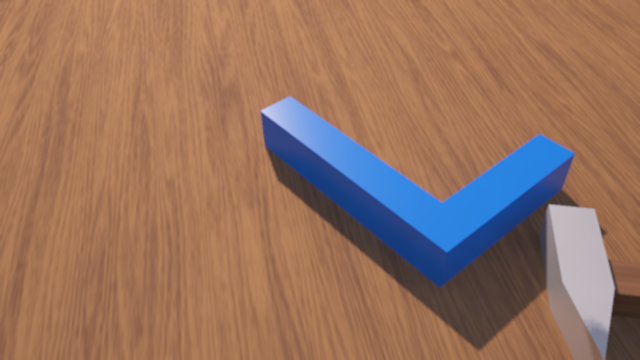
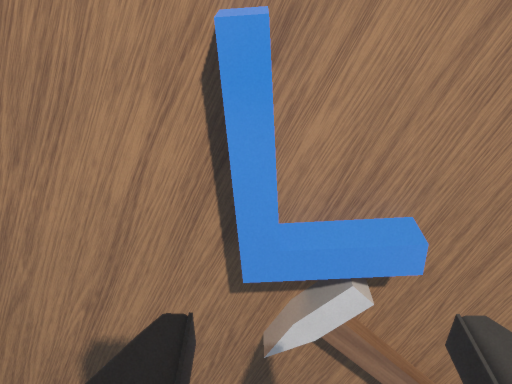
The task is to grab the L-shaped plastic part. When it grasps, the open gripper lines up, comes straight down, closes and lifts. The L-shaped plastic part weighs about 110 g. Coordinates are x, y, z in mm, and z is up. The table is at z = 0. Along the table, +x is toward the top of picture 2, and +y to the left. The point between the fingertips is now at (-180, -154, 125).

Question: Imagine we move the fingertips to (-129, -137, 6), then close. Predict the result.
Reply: It's held firmly, and lifts cleanly.

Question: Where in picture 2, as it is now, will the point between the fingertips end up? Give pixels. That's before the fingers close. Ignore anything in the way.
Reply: (258, 32)

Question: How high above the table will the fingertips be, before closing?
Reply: 6 mm
